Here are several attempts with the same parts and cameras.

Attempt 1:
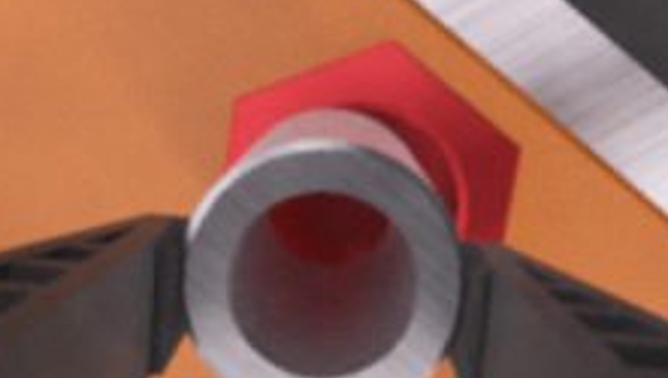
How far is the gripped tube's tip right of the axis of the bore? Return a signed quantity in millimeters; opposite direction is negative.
-5.8
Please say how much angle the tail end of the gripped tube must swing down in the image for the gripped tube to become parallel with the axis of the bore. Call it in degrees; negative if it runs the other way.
-2
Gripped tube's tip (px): [330, 204]
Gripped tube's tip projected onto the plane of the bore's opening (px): [331, 203]

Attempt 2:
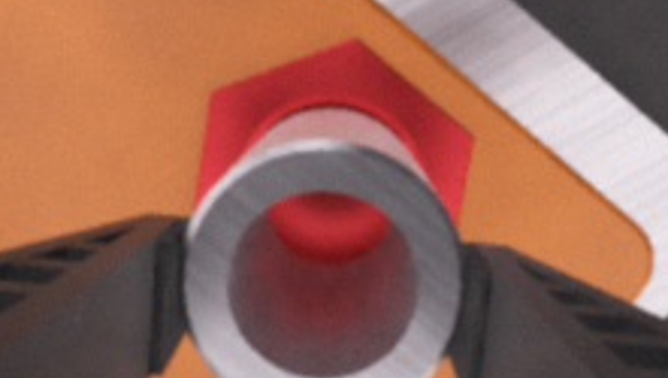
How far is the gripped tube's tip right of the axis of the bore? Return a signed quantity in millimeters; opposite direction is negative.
0.1
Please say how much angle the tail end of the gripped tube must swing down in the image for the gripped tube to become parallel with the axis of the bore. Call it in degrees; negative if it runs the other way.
0
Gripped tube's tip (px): [330, 204]
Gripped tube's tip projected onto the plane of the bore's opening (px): [331, 190]

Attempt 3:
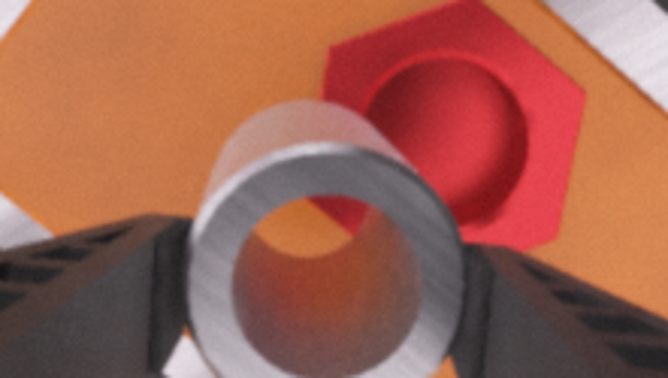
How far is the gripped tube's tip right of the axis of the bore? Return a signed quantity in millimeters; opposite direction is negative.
-26.6
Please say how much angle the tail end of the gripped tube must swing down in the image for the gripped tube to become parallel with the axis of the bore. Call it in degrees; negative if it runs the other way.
-1
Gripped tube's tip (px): [307, 195]
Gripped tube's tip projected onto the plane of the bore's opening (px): [310, 179]

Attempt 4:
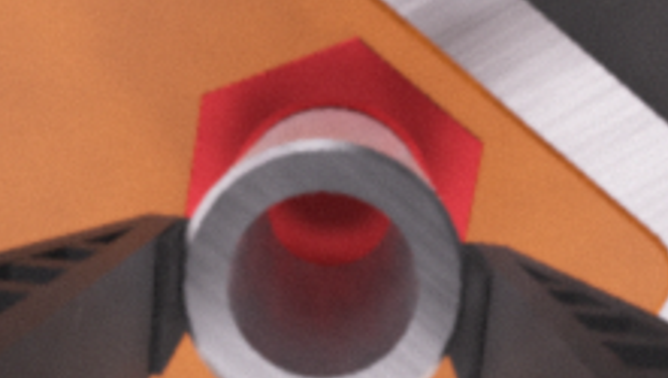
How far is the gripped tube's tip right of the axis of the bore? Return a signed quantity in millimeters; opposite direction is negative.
0.0
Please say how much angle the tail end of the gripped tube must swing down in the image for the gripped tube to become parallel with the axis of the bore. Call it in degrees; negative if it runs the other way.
0
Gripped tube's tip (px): [330, 204]
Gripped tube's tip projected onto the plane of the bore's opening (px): [330, 200]

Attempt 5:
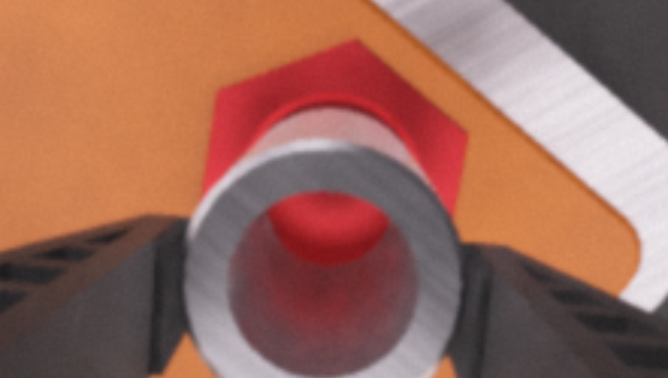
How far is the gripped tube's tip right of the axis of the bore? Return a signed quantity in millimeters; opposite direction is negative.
-0.1
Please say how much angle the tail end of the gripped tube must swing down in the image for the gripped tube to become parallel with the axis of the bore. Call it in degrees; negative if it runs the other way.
0
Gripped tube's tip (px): [329, 204]
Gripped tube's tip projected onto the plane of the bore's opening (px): [331, 184]

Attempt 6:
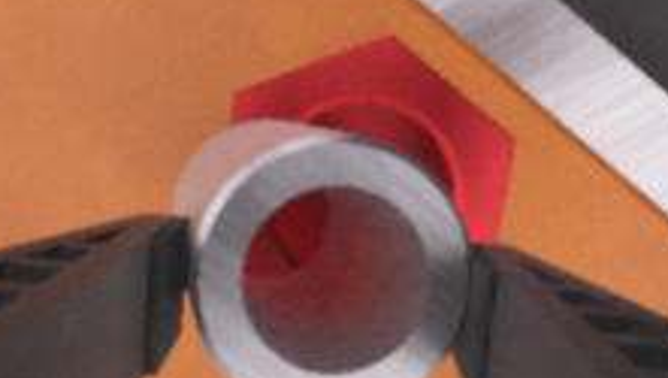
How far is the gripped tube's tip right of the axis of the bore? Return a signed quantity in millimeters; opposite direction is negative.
-16.5
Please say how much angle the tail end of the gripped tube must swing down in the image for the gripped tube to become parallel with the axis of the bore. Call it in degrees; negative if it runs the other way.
2
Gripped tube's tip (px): [268, 215]
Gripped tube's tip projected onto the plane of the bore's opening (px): [272, 209]

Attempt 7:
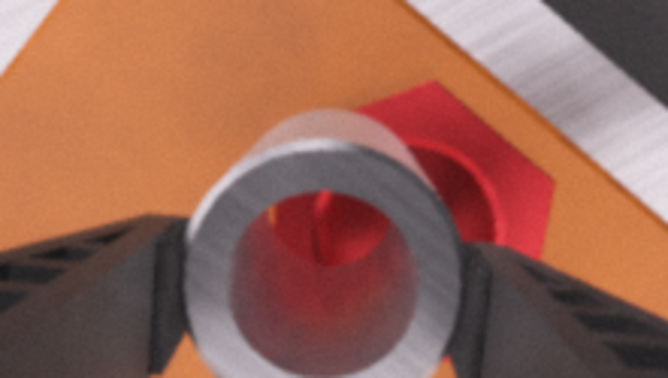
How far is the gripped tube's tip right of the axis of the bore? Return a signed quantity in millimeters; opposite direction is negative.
-13.7
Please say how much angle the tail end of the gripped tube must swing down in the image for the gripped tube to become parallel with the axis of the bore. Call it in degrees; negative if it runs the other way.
-3
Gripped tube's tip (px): [330, 204]
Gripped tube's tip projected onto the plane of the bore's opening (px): [335, 198]

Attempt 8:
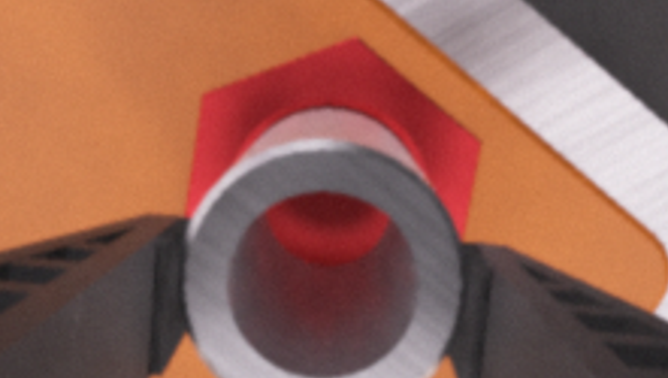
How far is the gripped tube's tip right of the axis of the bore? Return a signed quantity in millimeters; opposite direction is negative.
-0.1
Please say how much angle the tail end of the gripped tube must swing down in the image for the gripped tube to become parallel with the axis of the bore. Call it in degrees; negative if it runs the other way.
0
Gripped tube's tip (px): [328, 204]
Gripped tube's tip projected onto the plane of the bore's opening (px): [328, 199]
